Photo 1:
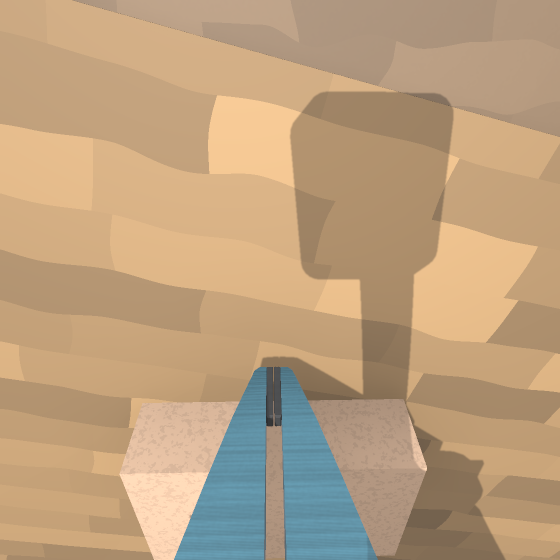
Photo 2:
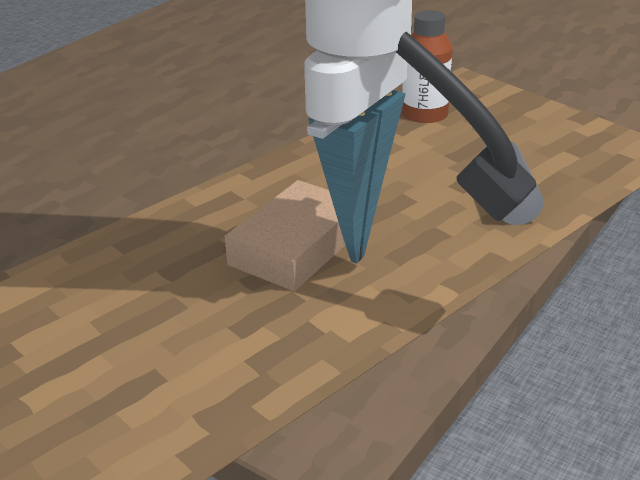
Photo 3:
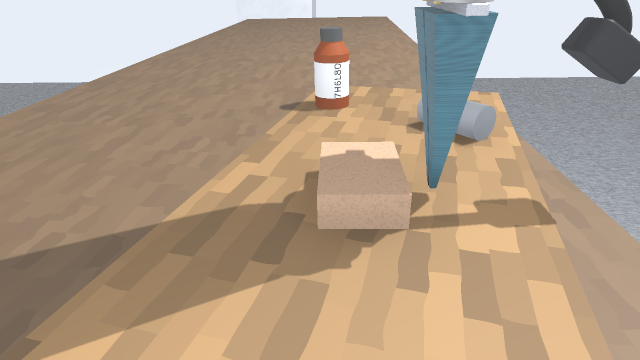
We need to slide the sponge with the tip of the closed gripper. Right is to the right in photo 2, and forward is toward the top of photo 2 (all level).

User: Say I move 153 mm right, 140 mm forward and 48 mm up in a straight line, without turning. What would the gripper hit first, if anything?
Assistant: Nothing
